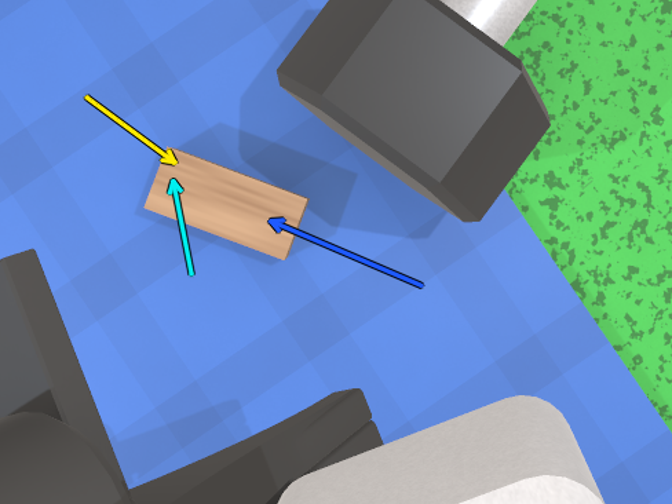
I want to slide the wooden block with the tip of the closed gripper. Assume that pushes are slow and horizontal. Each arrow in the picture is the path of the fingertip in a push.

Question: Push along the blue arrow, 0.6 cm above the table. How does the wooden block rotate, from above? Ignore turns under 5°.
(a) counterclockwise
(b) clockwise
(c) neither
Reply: c

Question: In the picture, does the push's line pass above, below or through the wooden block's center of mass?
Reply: Through it

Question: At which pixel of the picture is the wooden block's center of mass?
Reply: (228, 203)

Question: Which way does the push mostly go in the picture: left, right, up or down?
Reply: left

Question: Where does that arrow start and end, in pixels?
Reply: From (421, 285) to (270, 221)
